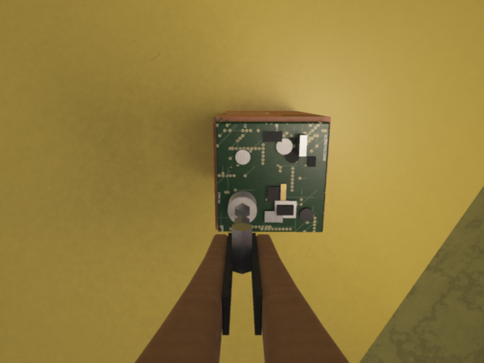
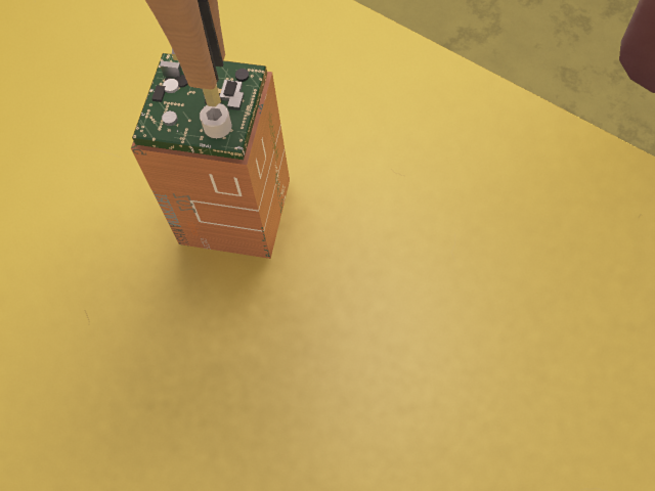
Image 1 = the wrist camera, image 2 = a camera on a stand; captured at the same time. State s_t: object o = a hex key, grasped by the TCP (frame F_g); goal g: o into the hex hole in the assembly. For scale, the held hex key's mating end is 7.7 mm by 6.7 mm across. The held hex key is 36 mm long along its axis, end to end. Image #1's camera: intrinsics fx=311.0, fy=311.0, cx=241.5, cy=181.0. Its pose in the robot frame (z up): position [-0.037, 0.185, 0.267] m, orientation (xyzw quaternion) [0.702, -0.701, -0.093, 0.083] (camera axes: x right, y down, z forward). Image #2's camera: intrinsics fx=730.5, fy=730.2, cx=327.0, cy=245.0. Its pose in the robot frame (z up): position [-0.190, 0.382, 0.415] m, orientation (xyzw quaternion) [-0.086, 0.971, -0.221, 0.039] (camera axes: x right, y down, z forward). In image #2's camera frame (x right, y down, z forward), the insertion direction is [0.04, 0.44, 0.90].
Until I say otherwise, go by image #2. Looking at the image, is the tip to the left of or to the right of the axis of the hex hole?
right
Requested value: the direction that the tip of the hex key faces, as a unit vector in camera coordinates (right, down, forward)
[0.04, 0.45, 0.89]
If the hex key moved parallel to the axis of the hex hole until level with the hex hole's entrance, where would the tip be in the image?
x=217, y=114
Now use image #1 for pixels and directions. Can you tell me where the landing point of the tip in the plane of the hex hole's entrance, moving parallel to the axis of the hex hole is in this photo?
x=242, y=214
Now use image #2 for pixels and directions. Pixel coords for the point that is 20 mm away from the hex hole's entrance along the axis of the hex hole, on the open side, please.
x=206, y=88
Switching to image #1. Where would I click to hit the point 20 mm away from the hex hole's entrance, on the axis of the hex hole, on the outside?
x=241, y=227
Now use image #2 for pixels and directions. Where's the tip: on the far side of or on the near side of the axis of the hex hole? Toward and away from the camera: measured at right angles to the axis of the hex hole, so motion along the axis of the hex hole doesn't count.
near side
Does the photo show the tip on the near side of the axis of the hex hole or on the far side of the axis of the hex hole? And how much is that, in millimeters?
near side, 0.8 mm
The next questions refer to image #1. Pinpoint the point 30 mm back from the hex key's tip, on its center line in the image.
x=241, y=254
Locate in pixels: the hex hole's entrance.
x=242, y=211
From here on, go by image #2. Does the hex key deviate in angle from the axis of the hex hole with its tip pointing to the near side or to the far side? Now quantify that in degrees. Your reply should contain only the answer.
near side, 1 degree
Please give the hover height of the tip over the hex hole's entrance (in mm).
10.4 mm
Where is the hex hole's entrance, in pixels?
x=214, y=114
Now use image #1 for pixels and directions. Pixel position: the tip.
x=241, y=222
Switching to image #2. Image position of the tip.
x=213, y=101
